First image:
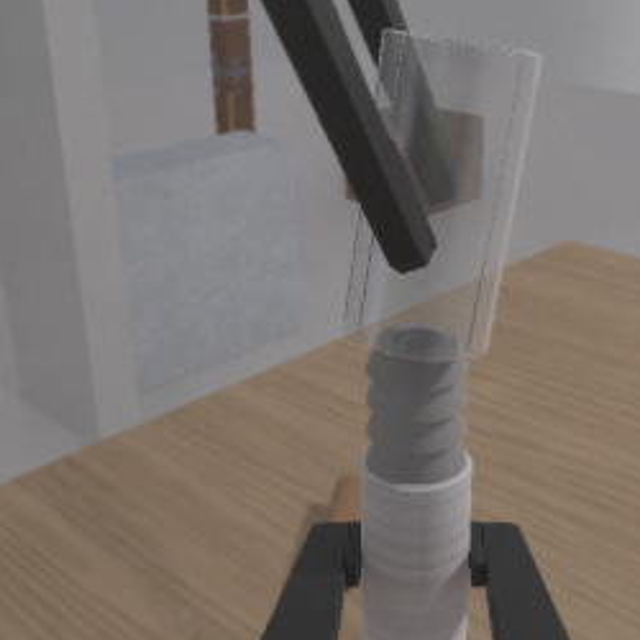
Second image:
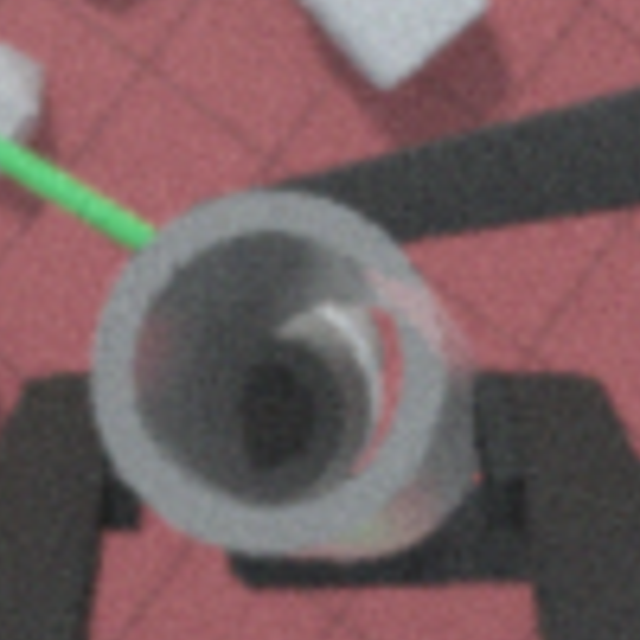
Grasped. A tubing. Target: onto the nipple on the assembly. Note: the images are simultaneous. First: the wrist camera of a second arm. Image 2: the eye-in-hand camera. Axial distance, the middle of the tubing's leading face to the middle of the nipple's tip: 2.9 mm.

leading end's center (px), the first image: [414, 335]
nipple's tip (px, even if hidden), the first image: [417, 338]
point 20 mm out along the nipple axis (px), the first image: [418, 201]
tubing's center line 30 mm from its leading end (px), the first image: [451, 114]
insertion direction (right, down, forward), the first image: [-0.01, 0.93, 0.36]
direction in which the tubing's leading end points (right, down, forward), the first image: [-0.15, 0.95, 0.29]
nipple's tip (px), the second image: [265, 416]
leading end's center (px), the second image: [346, 412]
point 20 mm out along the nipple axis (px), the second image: [250, 439]
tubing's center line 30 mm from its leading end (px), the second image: [288, 380]
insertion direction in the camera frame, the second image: [0.04, 0.14, 0.99]
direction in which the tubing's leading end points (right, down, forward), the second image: [0.14, 0.27, 0.95]
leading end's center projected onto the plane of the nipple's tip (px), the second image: [346, 409]
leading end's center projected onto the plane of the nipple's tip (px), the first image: [414, 355]

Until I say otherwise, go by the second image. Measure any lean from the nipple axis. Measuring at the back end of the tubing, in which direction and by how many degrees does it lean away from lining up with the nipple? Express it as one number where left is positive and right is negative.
+6°

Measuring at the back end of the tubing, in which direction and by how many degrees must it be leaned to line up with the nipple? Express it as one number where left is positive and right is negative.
-6°

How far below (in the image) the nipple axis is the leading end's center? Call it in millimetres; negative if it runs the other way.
-0.5

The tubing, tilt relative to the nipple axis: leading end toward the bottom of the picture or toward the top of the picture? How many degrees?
down, 8 deg

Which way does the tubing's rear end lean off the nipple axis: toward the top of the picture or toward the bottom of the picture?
up
